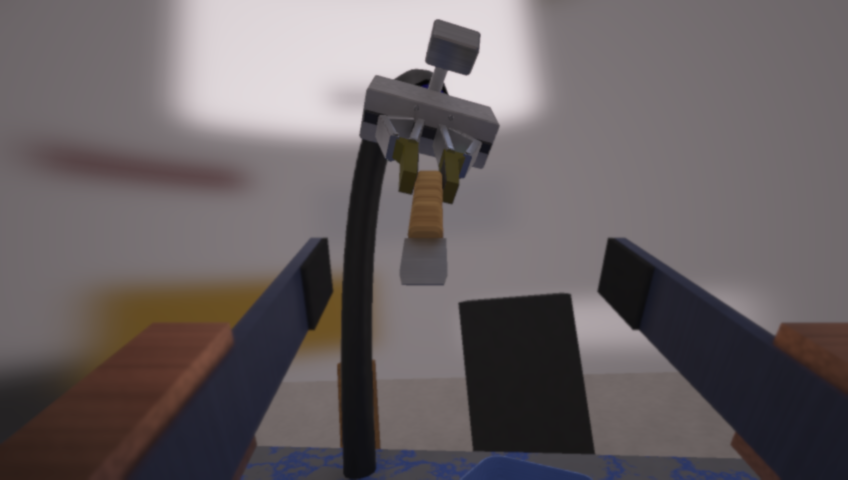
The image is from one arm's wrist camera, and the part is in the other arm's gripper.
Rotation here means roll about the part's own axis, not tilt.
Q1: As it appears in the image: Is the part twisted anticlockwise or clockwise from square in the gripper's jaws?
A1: anticlockwise

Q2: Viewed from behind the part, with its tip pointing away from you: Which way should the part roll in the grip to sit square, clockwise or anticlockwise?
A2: anticlockwise

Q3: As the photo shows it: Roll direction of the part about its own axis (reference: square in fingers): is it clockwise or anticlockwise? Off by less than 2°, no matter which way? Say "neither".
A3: anticlockwise
